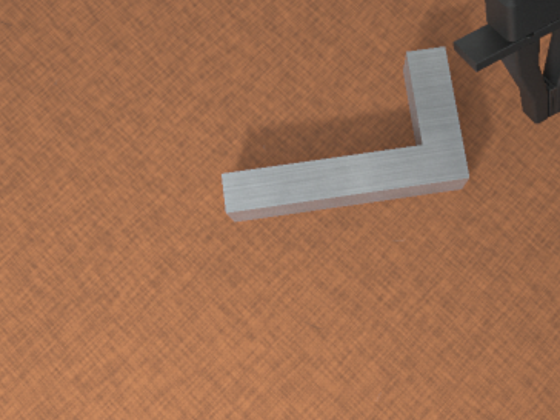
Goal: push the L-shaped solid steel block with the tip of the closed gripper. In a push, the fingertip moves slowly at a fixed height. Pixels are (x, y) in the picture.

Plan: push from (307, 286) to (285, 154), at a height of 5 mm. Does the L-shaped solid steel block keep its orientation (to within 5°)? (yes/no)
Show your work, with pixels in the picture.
In the picture, it goes mostly up.
The center of mass is at (371, 158). Projected to the push's height, it's at (370, 162).
The push's line passes left of the center of mass.
Pushing up, left of the center of mass, turns it clockwise.
Answer: no
